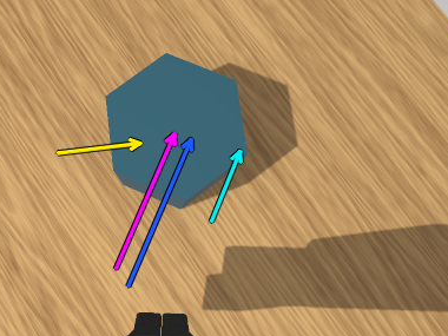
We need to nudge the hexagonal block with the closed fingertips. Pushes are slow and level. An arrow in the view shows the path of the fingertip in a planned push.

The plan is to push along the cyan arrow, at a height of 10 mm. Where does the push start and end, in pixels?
From [211, 221] to [240, 151]

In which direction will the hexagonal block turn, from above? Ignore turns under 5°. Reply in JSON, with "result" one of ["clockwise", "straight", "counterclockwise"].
{"result": "counterclockwise"}
